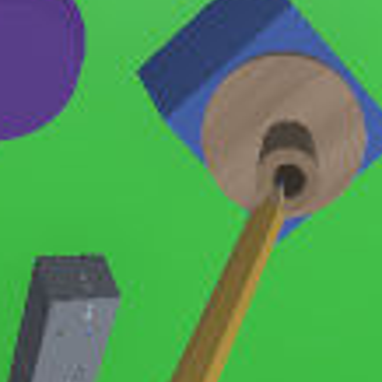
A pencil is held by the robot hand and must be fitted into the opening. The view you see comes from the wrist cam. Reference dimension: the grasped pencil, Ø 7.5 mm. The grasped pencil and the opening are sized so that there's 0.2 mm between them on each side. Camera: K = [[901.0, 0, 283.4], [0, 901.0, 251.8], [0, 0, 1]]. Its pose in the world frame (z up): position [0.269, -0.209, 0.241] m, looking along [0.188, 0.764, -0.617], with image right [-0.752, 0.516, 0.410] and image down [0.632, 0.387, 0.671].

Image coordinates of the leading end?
(282, 182)

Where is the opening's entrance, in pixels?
(287, 180)

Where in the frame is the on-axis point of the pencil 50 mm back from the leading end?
(227, 306)

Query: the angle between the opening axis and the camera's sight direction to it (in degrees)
11°

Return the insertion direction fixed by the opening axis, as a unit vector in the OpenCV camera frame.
[0.01, -0.28, 0.96]

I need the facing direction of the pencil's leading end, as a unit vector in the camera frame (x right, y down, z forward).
[0.21, -0.53, 0.82]

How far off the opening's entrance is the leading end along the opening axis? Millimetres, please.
Hard to tell when looking along the axis: probably 0 to 18 mm. A look from the side would help.

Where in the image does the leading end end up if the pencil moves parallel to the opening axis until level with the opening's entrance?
(282, 180)

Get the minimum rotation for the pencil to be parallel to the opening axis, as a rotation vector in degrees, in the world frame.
[5, -15, -12]

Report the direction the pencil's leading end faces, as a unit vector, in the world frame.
[-0.33, 0.53, -0.78]

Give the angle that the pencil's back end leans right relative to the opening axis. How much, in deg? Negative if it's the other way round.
-11

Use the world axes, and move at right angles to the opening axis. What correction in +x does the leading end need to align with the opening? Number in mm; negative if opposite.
-0.9

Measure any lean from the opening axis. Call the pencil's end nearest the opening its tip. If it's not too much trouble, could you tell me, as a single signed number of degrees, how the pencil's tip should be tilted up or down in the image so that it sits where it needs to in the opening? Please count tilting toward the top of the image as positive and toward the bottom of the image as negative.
-16°

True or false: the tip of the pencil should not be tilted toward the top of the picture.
True
